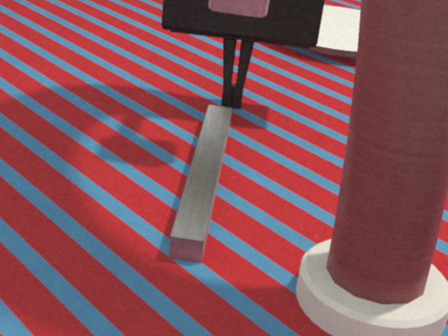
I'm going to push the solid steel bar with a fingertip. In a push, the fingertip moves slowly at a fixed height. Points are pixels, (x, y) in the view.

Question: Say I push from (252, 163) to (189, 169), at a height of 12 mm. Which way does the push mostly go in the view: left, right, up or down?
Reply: left

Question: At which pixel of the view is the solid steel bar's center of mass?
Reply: (205, 170)

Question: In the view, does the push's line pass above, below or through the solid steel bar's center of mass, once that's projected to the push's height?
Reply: Through it

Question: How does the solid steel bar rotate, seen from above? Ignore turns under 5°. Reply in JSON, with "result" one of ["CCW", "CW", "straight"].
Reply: {"result": "straight"}
